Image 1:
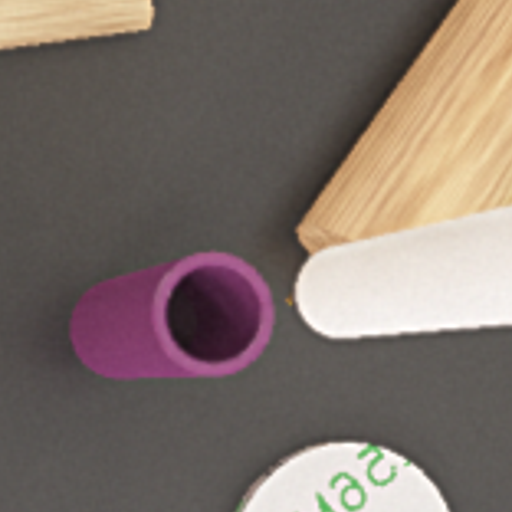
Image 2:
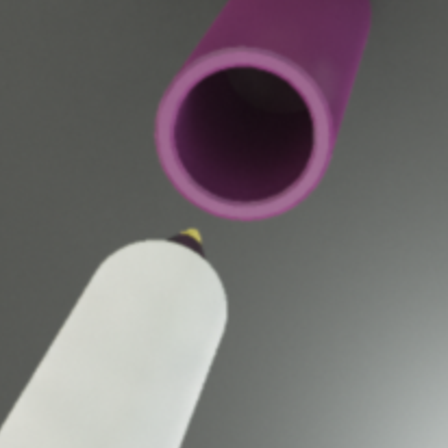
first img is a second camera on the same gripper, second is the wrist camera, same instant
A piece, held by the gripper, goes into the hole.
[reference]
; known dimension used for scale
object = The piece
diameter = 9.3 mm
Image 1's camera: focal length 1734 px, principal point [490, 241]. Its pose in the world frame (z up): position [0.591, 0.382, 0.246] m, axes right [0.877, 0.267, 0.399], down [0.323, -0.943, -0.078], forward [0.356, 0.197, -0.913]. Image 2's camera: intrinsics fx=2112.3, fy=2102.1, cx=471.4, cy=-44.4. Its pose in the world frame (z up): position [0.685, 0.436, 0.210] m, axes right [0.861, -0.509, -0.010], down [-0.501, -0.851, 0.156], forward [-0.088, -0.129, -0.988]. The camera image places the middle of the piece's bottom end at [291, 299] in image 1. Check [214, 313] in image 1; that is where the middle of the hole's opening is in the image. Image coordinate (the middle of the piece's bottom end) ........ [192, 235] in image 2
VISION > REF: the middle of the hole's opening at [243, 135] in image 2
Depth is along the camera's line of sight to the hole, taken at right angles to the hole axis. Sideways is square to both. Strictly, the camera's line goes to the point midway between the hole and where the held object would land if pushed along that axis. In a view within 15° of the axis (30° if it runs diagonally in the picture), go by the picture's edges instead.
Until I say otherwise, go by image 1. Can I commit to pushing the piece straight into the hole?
Yes. It's lined up and straight, so push it straight in.
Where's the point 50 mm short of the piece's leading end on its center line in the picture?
[463, 272]
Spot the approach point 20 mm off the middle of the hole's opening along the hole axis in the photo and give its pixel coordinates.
[257, 306]
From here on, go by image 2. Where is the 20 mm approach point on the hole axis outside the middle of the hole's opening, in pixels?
[214, 194]
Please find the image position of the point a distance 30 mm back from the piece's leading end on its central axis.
[122, 377]
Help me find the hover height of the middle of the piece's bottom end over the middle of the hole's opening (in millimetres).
32.8 mm
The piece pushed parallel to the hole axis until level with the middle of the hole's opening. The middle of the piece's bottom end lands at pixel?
[243, 131]
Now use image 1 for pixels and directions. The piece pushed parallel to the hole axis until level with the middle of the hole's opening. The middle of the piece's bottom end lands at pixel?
[217, 311]
